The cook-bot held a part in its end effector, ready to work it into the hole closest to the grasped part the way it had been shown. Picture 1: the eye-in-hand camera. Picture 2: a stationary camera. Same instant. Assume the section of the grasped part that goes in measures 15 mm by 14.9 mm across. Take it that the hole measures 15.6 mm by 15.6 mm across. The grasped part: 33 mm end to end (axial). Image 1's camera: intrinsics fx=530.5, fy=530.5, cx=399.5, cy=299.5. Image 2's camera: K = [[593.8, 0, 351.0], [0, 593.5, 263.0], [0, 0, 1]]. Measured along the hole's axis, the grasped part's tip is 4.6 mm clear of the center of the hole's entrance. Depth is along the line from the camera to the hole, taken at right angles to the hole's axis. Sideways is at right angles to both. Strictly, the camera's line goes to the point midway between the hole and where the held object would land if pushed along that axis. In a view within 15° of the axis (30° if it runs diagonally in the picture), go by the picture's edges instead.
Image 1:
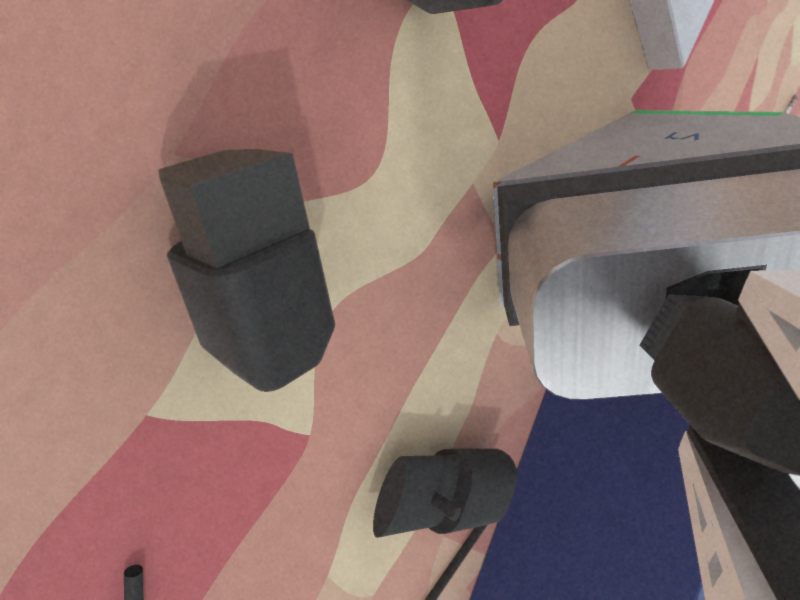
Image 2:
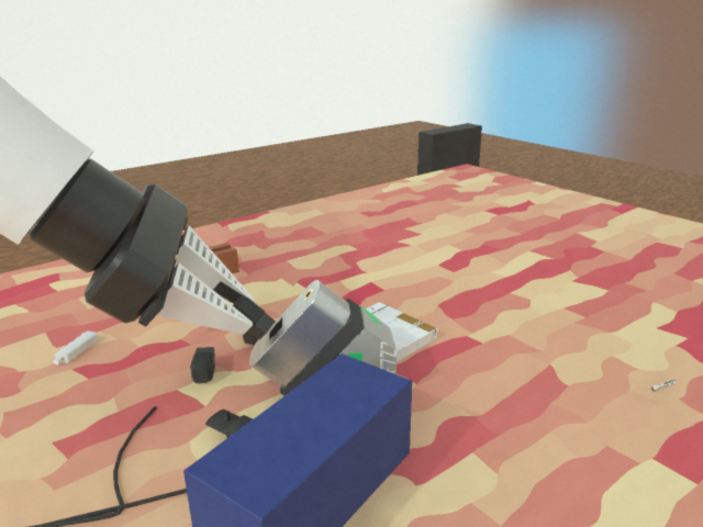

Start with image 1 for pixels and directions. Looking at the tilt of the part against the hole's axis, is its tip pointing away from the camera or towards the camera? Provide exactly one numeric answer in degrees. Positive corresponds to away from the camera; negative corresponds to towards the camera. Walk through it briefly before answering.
Tip at [690, 335]
30 mm back along its center line: [794, 413]
If it were straight, that would be at [790, 458]
The difference has a component of 32.6 px towards the camera
At about 5.59 px/mm, that's 32.6 / 5.59 = 5.8 mm
Its back end leans asin(5.8 / 30) = 11° that way, so its tip points away from the camera
=> +11
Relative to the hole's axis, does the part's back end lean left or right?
right
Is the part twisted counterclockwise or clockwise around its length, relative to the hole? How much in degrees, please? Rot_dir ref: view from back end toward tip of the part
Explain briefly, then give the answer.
Across its tip, its midline runs from [669, 370] to [712, 299]
Matched to the hole, that would run from [689, 373] to [691, 295]
So it's rolled about 29° clockwise
=> clockwise, 29°
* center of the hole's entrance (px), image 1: [710, 310]
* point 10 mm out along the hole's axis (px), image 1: [738, 339]
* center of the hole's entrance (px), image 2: [275, 329]
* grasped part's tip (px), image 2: [266, 331]
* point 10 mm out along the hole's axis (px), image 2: [265, 321]
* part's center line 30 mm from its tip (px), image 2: [237, 306]
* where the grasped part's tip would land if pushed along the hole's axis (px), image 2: [271, 334]
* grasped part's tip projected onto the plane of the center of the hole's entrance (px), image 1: [679, 322]
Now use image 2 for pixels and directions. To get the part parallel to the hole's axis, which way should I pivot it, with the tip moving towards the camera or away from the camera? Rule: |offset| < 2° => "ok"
away
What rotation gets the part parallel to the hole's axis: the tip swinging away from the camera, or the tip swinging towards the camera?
away
